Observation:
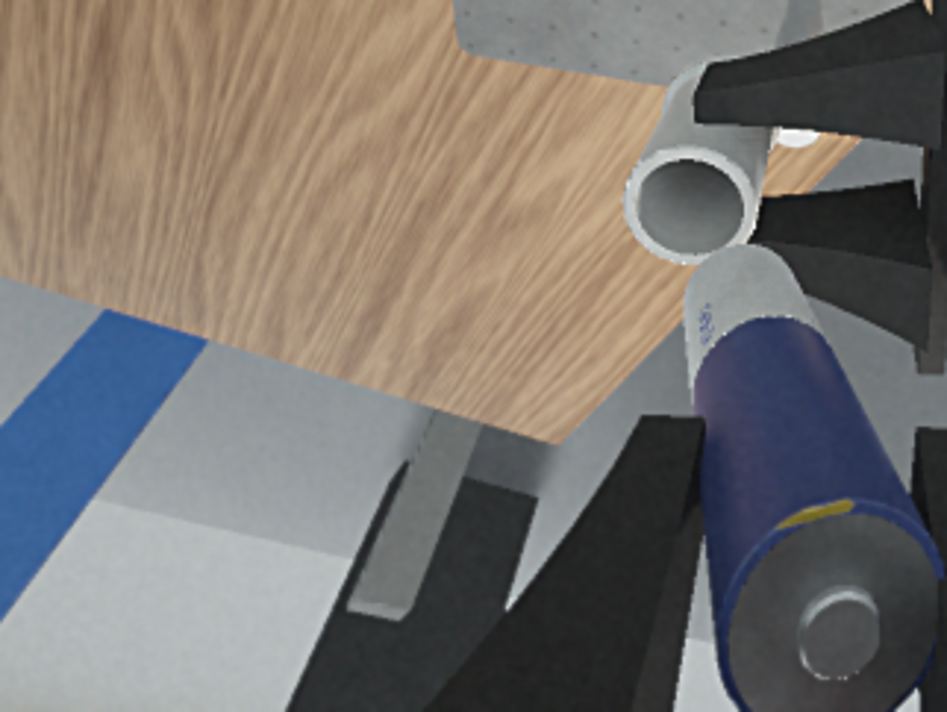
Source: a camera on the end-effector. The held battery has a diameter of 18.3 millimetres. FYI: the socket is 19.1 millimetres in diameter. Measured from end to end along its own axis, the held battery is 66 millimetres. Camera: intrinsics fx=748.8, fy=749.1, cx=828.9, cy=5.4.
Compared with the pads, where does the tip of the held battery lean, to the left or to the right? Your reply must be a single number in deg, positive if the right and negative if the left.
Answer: -13.1
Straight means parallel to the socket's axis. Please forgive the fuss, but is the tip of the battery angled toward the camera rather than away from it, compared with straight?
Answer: No
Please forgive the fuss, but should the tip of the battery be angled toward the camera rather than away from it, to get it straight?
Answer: Yes
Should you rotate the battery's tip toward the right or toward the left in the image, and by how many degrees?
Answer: Toward the right, 9.0°
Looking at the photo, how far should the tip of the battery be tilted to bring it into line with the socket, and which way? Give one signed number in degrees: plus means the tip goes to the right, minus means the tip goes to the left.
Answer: 9.0°
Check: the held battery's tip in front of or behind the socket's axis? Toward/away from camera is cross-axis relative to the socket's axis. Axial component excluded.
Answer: Behind
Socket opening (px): x=689, y=208
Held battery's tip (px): x=741, y=300
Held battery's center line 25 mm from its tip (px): x=763, y=374
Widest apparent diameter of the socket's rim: 109 px
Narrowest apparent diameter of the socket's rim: 95 px
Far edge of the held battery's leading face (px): x=729, y=357
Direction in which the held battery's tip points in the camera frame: [-0.23, 0.01, 0.97]
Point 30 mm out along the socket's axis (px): x=647, y=327
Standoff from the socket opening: 14.0 mm
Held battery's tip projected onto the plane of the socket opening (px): x=750, y=248
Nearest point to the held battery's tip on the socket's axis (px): x=672, y=256
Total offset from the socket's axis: 13.2 mm
